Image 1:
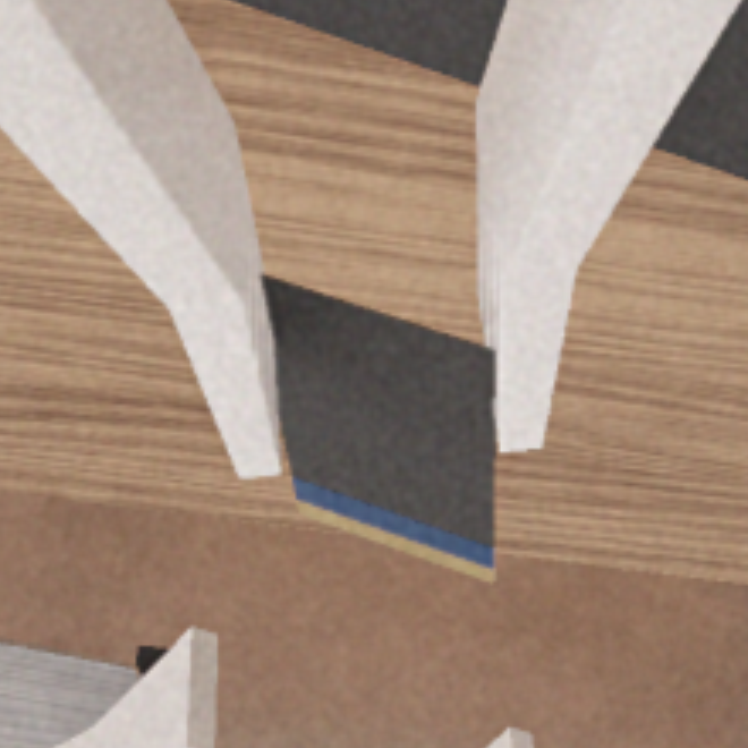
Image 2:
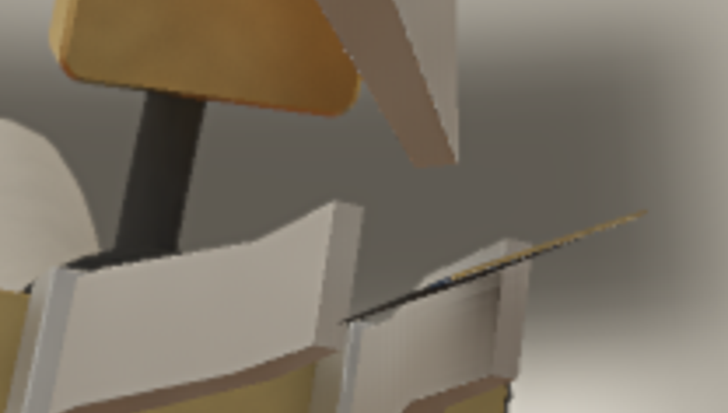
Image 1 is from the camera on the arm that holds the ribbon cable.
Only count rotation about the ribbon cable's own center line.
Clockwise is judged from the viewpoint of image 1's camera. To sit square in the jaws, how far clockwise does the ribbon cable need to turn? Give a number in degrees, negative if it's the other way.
-28
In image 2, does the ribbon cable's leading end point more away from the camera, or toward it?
toward
